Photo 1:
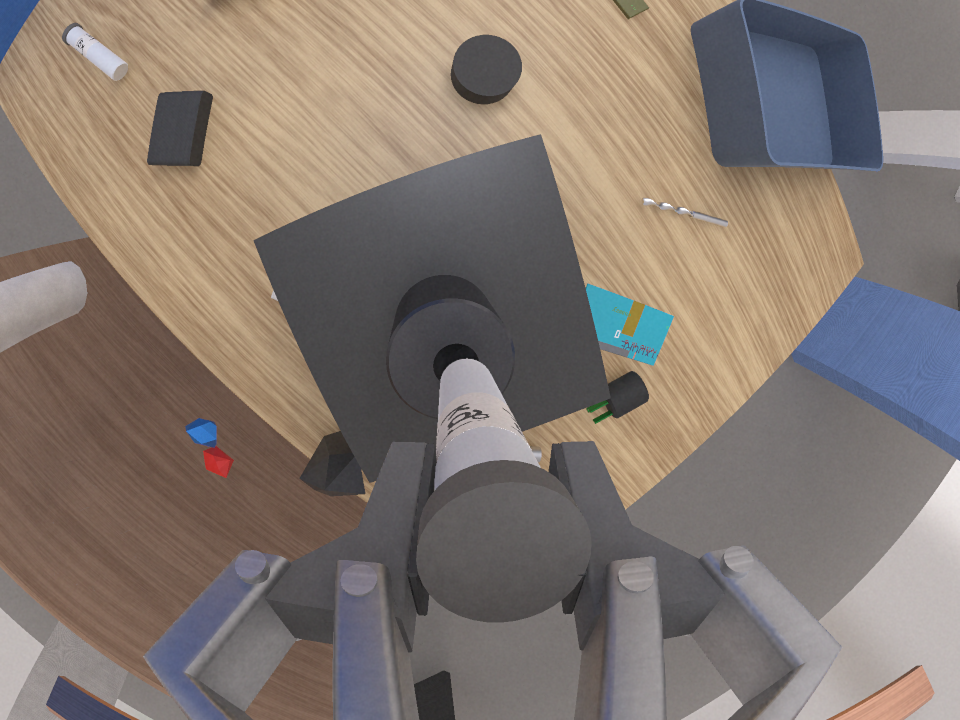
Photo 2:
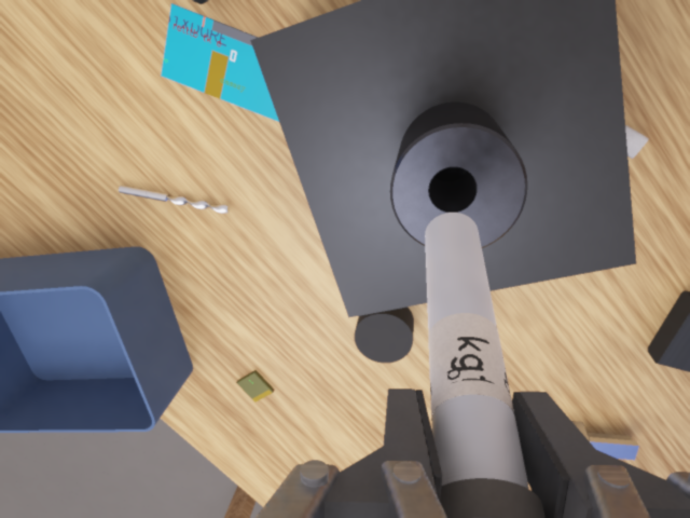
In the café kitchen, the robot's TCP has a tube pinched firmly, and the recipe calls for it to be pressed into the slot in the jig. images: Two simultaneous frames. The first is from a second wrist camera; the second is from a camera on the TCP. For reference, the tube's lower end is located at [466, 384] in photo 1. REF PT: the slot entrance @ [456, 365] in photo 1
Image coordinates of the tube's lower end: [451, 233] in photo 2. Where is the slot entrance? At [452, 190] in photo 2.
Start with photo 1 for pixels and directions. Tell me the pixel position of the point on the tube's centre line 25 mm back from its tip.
[470, 402]
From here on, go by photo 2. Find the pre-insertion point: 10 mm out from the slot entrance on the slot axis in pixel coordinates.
[453, 198]
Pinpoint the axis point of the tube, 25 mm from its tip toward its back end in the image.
[456, 278]
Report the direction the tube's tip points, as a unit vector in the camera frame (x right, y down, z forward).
[0.10, -0.60, 0.80]
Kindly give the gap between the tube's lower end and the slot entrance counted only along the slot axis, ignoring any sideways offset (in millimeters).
32.6
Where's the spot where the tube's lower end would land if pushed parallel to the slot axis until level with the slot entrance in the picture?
[448, 203]
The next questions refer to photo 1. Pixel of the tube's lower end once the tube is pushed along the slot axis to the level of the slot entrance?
[458, 353]
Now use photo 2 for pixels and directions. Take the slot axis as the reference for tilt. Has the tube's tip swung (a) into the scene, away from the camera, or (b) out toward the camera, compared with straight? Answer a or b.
b
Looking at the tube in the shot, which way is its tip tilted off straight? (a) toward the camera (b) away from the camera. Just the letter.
a
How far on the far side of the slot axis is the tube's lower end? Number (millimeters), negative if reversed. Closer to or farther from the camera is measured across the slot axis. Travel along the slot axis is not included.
5.2
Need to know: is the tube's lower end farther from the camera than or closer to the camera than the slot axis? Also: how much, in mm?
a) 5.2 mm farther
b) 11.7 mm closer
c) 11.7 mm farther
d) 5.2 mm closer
a
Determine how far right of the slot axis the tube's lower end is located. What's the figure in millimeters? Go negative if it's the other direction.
-2.3
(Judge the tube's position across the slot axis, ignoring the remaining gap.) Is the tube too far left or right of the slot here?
left
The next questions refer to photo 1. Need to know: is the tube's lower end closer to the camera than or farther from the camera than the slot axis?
closer
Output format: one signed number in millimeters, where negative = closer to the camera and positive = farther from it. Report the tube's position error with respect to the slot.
-5.3
